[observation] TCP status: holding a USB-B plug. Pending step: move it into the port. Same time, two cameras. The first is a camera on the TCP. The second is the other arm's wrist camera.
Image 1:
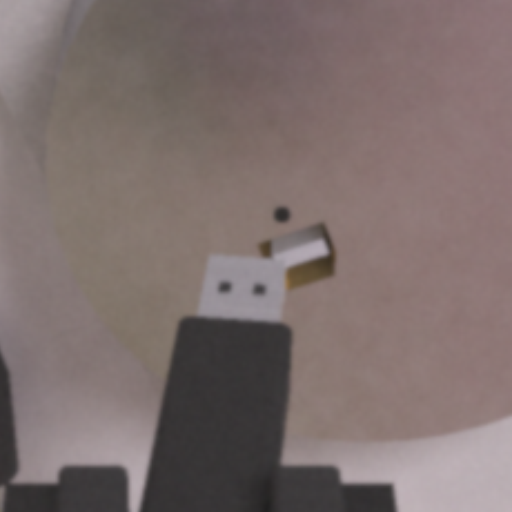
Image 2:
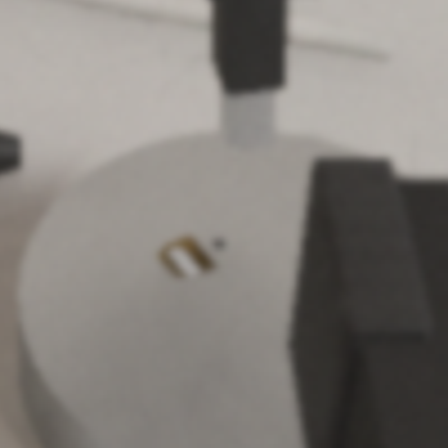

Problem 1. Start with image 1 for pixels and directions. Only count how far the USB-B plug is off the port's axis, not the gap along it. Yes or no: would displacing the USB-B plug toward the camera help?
No
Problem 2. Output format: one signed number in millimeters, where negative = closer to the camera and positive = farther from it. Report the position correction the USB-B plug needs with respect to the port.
10.3
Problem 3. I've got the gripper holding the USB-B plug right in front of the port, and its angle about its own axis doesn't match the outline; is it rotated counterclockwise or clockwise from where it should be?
It's rotated 21° clockwise from where it should be.
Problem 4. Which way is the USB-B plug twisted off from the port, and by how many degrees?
Clockwise, 21°
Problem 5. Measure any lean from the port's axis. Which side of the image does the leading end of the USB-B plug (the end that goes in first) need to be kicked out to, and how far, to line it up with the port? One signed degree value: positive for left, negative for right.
7°
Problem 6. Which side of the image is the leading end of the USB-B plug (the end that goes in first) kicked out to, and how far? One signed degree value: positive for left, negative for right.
-7°
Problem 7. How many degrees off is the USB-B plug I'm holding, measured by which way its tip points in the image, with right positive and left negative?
7°
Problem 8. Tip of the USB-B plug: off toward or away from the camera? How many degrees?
Toward, 2°
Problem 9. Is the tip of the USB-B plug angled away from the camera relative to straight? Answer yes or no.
no
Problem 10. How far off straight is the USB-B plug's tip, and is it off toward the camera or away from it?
2°, toward the camera
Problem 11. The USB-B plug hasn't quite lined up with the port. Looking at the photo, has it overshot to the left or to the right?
It has overshot to the left.
